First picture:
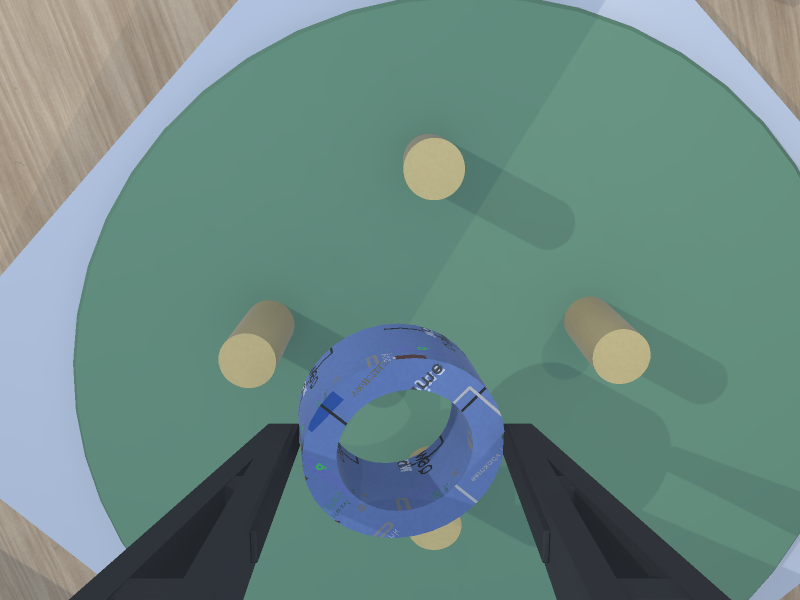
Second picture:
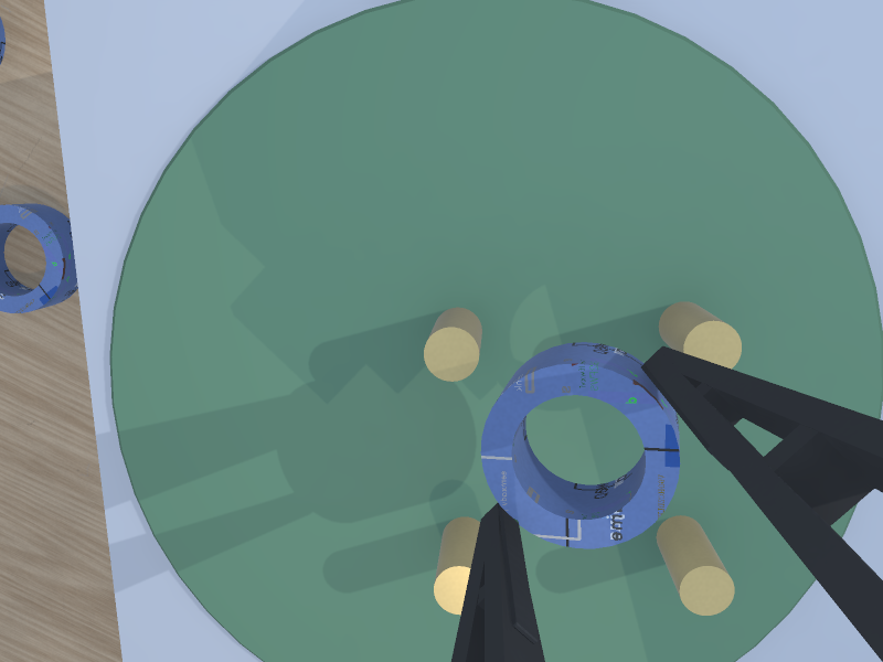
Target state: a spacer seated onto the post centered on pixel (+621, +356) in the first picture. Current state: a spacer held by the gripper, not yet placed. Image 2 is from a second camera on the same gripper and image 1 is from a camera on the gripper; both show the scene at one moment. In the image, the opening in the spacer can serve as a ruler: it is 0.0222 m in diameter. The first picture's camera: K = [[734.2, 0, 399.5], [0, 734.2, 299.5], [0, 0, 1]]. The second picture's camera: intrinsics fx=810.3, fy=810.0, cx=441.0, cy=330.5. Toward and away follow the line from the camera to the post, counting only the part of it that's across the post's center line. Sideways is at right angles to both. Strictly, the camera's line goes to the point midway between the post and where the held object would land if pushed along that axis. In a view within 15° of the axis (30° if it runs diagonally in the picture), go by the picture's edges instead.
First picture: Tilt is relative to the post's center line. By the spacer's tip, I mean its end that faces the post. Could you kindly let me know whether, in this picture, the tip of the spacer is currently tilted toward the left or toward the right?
The tip is tilted toward the left.

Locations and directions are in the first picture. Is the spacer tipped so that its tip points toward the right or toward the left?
Its tip points toward the left.

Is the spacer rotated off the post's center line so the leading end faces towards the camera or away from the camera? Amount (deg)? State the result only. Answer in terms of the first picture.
towards, 9°
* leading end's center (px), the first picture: (390, 408)
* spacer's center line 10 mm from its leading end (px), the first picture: (400, 437)
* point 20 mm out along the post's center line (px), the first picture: (659, 398)
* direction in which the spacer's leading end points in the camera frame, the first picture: [-0.18, -0.34, 0.92]
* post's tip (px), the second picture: (460, 590)
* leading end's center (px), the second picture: (585, 428)
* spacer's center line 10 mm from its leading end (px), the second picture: (580, 448)
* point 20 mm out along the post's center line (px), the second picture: (454, 647)
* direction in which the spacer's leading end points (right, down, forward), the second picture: [0.26, -0.23, 0.94]
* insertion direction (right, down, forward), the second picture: [0.07, -0.18, 0.98]
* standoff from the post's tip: 5.4 mm
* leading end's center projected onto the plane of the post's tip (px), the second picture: (582, 420)
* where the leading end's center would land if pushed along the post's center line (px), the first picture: (391, 397)

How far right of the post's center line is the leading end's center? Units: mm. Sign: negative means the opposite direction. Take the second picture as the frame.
25.7

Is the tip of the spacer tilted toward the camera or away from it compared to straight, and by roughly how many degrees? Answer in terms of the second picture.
Toward the camera, 3°

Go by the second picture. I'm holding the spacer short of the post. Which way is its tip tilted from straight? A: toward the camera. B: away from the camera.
A
